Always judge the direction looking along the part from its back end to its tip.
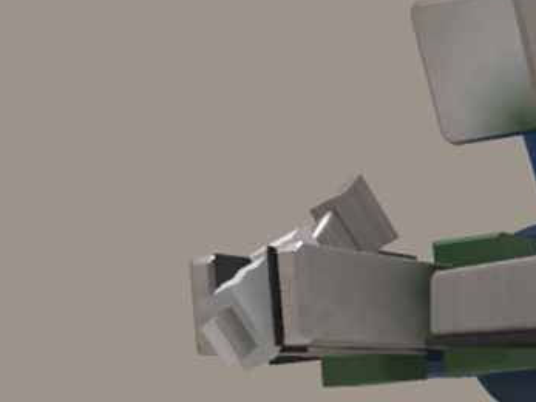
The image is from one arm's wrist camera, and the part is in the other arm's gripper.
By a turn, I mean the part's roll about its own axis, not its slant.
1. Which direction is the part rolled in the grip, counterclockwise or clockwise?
clockwise
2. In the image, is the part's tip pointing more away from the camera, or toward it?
toward
